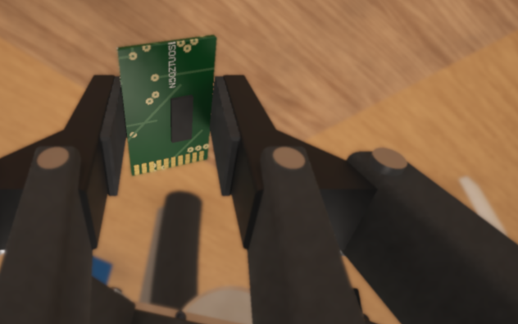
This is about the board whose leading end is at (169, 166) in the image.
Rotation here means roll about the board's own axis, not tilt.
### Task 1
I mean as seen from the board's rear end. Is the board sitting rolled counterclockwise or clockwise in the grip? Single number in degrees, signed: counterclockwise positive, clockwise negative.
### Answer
16
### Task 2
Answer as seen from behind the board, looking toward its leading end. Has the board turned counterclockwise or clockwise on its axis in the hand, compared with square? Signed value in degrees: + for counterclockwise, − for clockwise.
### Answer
16
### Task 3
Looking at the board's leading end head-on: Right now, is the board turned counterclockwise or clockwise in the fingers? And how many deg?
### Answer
16° clockwise
